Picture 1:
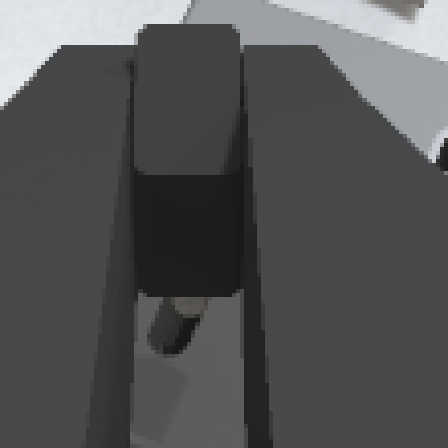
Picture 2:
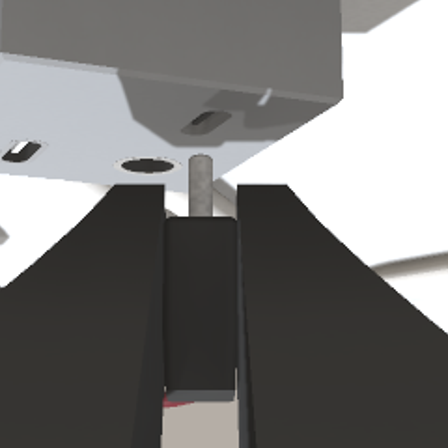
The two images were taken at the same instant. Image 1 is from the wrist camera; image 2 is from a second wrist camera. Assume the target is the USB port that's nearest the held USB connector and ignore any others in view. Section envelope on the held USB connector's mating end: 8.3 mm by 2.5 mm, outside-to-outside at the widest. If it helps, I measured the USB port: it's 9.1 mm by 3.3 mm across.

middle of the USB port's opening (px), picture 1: [183, 304]

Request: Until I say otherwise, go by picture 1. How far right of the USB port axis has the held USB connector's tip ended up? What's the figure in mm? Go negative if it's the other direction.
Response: 0.5

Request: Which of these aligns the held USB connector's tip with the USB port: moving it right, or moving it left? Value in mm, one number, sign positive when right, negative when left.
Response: -0.5
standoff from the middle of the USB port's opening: 4.2 mm

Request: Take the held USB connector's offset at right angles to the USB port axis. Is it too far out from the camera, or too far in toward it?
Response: Too far out from the camera, 1.0 mm.

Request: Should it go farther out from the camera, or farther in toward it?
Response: Farther in toward the camera, 1.0 mm.
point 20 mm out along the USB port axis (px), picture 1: [181, 175]
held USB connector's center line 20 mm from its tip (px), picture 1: [188, 130]
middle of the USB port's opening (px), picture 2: [205, 123]
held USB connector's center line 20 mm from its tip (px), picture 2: [200, 353]
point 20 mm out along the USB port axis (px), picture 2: [205, 311]
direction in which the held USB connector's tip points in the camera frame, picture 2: [0.00, -0.96, 0.28]
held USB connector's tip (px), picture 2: [201, 164]
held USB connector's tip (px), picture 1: [190, 266]
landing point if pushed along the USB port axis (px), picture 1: [190, 291]
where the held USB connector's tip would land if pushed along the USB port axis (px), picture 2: [201, 126]
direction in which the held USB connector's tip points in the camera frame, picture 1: [0.00, 0.56, 0.83]

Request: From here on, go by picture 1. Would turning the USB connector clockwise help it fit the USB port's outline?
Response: Yes.

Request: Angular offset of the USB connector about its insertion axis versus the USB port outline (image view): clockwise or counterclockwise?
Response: counterclockwise

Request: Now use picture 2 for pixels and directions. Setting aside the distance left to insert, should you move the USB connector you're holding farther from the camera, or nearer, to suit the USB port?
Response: Nearer
